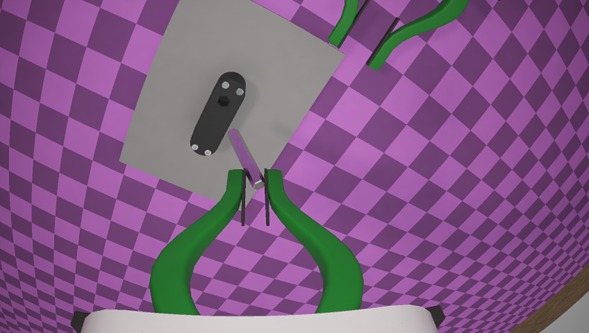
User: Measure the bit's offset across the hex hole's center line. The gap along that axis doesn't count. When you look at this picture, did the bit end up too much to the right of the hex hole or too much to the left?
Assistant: right
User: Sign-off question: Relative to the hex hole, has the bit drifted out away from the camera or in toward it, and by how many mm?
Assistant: Out away from the camera, 5.6 mm
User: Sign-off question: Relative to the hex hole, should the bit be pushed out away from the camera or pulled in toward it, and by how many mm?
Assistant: In toward the camera, 5.6 mm
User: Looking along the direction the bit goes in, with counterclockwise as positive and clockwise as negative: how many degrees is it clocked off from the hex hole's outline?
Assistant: 14°
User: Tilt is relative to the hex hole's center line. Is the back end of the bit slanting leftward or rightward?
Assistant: It slants rightward.
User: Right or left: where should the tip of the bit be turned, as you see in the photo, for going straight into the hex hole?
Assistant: right
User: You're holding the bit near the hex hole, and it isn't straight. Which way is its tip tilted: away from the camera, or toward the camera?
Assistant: toward
